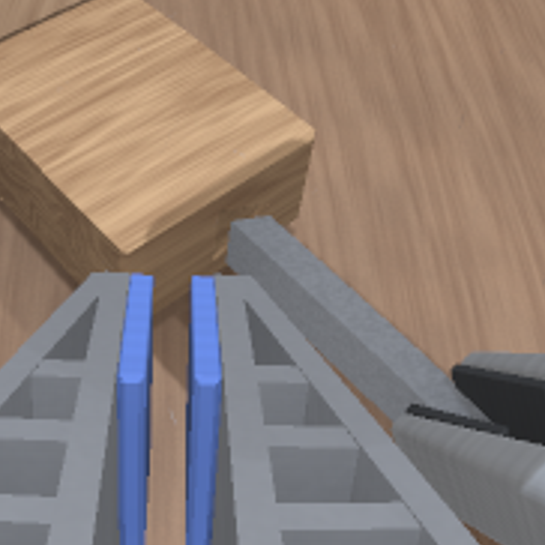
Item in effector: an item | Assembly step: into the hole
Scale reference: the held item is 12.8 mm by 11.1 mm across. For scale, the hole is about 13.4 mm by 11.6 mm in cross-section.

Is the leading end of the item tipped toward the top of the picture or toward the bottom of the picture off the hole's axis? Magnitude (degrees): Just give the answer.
0.0°
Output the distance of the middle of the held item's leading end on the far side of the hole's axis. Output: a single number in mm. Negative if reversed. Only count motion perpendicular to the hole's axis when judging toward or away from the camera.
0
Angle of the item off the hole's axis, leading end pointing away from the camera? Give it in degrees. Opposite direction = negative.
0.0
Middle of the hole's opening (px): [233, 226]
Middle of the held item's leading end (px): [242, 233]
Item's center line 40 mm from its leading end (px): [391, 371]
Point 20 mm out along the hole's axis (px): [305, 291]
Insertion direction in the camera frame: [-0.64, -0.64, 0.43]
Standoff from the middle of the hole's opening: 2 mm
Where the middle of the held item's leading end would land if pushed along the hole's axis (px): [234, 225]
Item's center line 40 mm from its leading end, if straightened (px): [391, 371]
